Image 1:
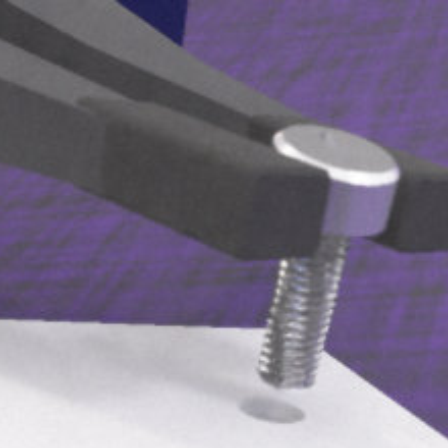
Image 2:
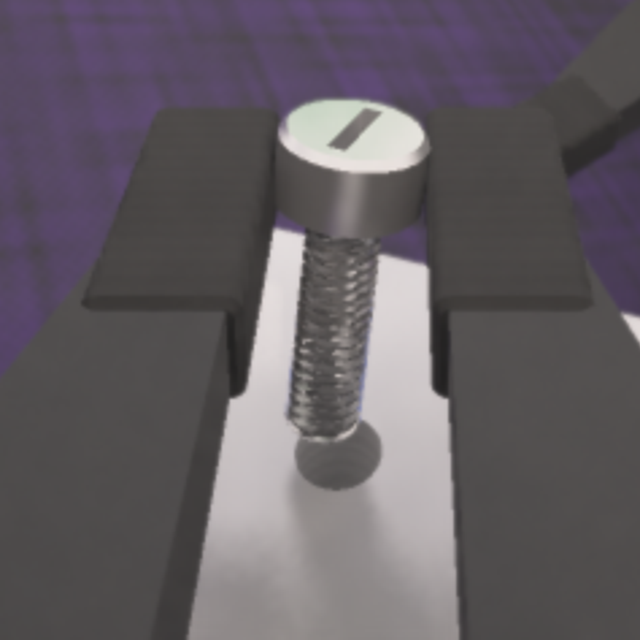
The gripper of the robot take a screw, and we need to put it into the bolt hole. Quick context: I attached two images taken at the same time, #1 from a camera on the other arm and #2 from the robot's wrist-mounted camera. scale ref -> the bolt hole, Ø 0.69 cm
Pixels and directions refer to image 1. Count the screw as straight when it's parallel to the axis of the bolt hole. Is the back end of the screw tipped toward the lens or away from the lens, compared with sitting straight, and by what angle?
Toward the lens, 11°

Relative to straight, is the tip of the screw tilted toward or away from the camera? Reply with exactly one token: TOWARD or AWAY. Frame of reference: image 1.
AWAY

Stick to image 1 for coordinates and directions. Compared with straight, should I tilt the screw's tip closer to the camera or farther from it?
Closer to the camera.

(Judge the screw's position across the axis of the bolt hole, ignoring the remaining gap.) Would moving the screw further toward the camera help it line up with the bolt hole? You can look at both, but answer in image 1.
Yes

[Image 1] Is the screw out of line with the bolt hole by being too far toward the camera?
No

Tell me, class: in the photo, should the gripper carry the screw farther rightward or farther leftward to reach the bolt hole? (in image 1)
It should carry it farther leftward.

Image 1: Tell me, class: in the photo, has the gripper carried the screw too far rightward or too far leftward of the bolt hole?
It has carried it too far rightward.

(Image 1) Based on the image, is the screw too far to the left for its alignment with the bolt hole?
No

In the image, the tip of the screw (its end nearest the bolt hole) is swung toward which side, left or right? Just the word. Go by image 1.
left

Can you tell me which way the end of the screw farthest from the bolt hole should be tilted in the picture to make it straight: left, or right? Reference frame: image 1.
Left

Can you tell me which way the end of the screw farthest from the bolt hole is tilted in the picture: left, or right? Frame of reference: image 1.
Right
